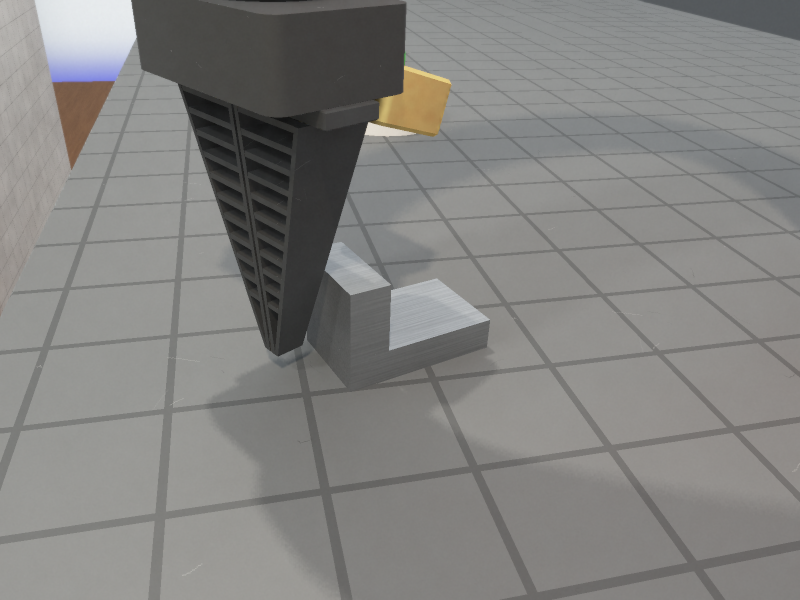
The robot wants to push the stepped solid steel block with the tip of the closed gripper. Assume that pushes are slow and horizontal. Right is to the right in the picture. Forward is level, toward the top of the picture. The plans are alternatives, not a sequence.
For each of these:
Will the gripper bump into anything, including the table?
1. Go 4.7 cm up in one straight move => No.
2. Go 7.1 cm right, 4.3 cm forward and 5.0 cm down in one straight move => Yes.
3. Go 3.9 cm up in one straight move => No.
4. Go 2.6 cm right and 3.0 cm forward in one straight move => Yes.
